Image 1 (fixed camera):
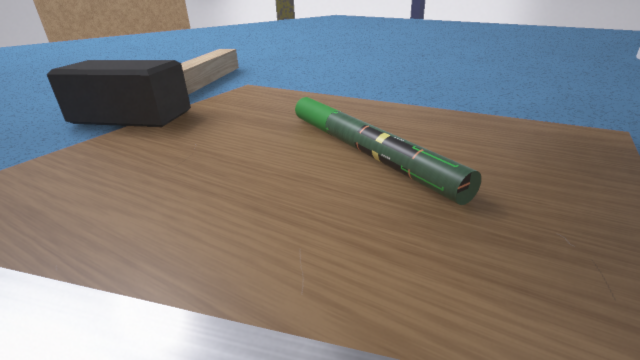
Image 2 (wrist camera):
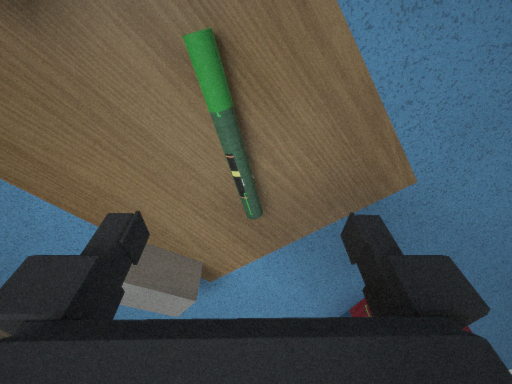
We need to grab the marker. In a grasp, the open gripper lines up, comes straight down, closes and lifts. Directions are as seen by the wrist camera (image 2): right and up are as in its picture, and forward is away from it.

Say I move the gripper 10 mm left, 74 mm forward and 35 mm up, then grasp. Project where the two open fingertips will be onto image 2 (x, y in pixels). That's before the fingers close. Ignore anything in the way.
(180, 164) and (294, 166)

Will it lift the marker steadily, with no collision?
Yes.

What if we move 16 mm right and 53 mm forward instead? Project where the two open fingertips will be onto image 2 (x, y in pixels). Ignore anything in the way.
(207, 211) and (336, 212)

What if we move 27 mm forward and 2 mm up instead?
(169, 212) and (326, 213)

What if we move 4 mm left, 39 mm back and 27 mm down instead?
(57, 344) and (384, 339)

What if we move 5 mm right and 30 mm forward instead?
(179, 215) and (332, 216)

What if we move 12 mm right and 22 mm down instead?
(173, 271) and (371, 271)

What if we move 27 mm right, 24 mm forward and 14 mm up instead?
(215, 191) and (375, 193)
